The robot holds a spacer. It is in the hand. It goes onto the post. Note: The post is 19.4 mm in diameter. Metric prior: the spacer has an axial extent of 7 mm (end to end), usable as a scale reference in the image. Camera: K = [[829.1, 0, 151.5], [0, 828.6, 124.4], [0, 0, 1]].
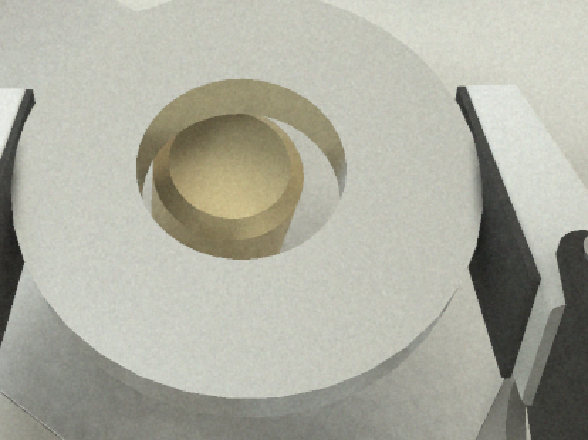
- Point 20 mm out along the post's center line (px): (247, 72)
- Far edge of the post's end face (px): (240, 112)
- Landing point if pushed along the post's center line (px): (235, 212)
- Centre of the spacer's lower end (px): (239, 194)
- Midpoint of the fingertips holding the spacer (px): (239, 133)

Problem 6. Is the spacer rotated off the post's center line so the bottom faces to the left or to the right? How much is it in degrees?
6° right

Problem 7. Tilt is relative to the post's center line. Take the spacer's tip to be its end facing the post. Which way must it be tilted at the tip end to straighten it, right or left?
left
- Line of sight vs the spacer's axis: 29°

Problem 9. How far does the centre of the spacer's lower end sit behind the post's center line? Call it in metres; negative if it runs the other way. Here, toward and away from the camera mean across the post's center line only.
-0.0066

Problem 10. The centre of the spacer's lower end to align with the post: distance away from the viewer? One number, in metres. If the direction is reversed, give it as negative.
+0.0066

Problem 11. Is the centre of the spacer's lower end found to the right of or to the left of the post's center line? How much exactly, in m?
0.0020 m right

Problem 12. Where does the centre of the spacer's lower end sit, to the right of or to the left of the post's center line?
Right
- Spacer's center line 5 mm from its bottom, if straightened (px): (244, 174)
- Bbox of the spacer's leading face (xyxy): [25, 28, 466, 417]

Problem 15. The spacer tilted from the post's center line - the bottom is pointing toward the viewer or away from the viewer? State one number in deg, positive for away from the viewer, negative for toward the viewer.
-1
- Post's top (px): (229, 162)
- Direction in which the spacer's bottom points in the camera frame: [0.09, 0.55, 0.83]
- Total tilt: 6°
